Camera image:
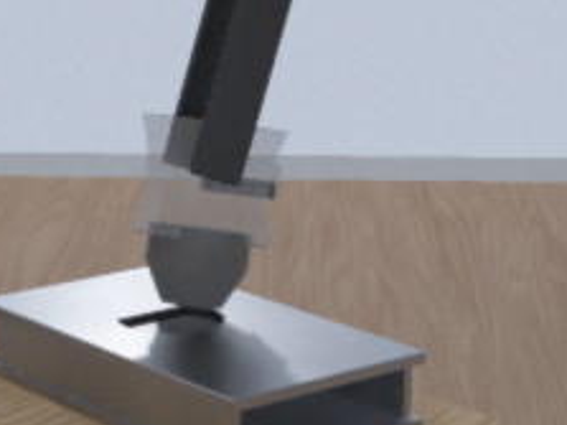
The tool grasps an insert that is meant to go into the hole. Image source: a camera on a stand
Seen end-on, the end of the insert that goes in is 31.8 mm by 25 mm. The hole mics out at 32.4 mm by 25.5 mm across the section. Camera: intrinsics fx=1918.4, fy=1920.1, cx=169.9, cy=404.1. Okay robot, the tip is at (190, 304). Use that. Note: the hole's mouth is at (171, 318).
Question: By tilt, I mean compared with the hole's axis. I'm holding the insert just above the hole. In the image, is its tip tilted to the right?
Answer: No
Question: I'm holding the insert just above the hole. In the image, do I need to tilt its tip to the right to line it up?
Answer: Yes
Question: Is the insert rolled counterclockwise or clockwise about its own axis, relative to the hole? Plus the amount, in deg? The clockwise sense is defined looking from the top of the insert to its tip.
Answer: 19° clockwise
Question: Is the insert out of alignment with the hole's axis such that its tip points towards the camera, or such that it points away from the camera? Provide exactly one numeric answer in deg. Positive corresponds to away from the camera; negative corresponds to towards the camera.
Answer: -11
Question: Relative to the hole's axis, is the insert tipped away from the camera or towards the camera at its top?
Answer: Away
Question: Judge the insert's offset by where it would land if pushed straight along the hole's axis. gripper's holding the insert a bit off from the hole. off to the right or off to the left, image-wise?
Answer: to the right
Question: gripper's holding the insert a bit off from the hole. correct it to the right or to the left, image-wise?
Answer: to the left
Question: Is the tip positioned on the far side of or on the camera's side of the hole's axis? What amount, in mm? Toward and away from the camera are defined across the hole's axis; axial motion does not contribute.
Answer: Unclear from this view: probably between 7.0 mm to the camera's side and 5.0 mm to the far side. A closer look or another angle would help.
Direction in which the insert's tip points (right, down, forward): [-0.13, 0.98, 0.14]
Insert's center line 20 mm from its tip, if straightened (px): (190, 241)
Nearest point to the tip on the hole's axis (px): (171, 304)
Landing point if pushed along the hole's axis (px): (190, 318)
